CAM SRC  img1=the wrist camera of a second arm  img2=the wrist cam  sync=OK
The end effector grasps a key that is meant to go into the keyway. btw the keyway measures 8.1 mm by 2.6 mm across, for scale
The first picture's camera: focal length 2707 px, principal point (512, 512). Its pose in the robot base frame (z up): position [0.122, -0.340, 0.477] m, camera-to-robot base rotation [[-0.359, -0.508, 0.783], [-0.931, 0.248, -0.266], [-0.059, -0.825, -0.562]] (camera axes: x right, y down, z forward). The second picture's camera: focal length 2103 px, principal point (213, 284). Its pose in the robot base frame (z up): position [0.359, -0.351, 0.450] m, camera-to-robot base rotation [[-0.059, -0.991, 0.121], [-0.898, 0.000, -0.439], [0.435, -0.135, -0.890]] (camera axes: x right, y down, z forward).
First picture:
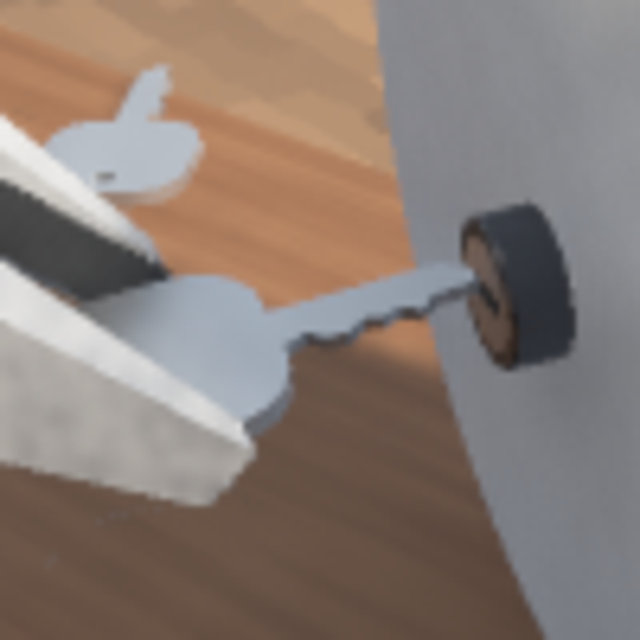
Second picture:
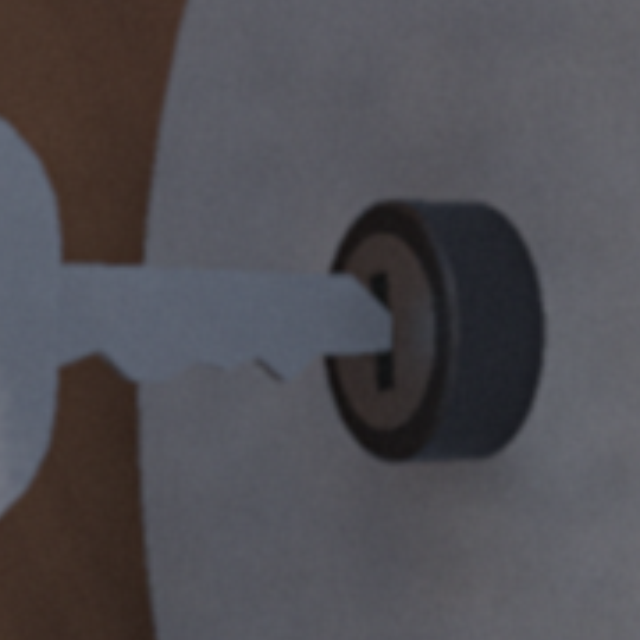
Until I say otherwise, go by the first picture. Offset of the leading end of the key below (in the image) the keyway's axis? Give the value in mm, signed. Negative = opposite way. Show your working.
Tip at (475, 279), keyway at (486, 294)
Gap along the axis ≈ 1.3 mm
Pushed straight in, it lands at (486, 277)
Its miss has a component of 17.3 px toward the top of the picture
Scale that way ≈ 8.96 px/mm
Offset = 17.3 / 8.96 = 1.9 mm
So: -1.9
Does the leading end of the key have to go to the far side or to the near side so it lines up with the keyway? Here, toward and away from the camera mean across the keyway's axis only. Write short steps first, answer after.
The first picture: tip at (475, 279), keyway at (486, 294)
The second picture: tip at (385, 332), keyway at (382, 331)
Let g be the gap along the axis, d the offset away from the first picture's camera, and s the offset downward in the first picture
s ≈ -1.9 mm
In the first picture it looks 0.8 mm out along the axis: 0.96 g + 0.28 d = 0.8
In the second picture it looks 0.1 mm across the axis (down is positive): -0.8 d + 0.6 s = 0.1
Solving: g = 1.3 mm, d = -1.5 mm
So: far side
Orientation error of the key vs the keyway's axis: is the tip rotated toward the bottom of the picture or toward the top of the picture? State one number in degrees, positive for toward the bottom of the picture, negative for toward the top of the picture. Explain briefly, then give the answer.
Tip at (475, 279)
30 mm back along its center line: (217, 355)
If it were straight, that would be at (217, 342)
The difference has a component of 12.7 px toward the bottom of the picture
At about 9.2 px/mm, that's 12.7 / 9.2 = 1.4 mm
Its back end leans asin(1.4 / 30) = 3° that way, so its tip points toward the top of the picture
So: -3
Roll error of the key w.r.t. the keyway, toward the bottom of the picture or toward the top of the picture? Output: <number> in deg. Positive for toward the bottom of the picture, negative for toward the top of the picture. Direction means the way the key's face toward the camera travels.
+7
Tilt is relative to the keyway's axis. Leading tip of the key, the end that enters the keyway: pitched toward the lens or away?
Toward the lens
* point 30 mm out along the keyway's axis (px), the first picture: (230, 357)
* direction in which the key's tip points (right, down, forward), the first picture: [0.94, -0.29, 0.18]
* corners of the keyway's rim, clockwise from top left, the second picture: (369, 275), (388, 270), (396, 388), (377, 392)
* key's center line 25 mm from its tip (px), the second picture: (24, 321)
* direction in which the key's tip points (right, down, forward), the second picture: [0.93, 0.03, 0.36]
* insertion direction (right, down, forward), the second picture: [0.90, 0.00, 0.44]
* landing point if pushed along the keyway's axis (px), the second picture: (401, 332)
